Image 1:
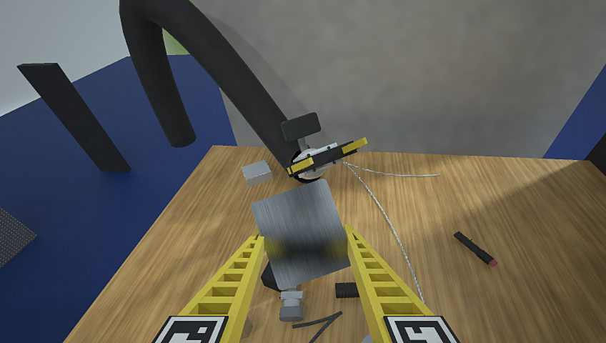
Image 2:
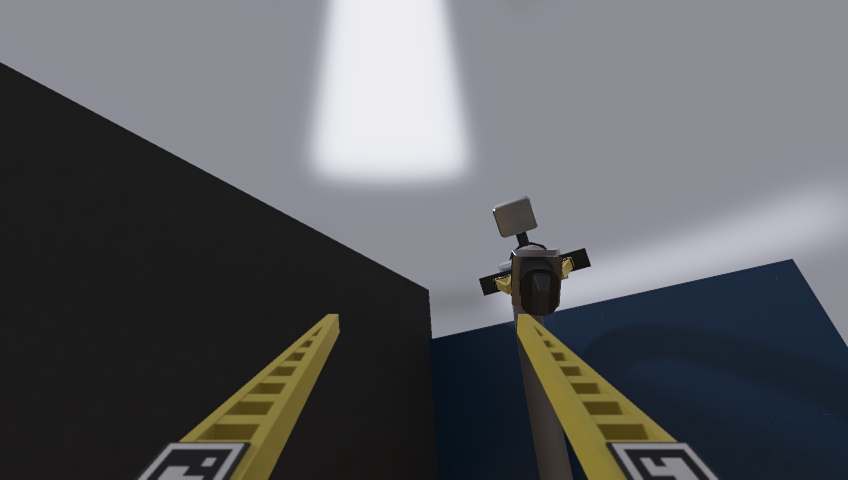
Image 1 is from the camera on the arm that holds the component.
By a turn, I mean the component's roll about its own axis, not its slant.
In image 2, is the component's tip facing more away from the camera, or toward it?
Toward
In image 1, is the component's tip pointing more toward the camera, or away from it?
Away
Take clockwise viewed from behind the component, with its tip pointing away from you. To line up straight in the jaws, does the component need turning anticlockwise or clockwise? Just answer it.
Clockwise
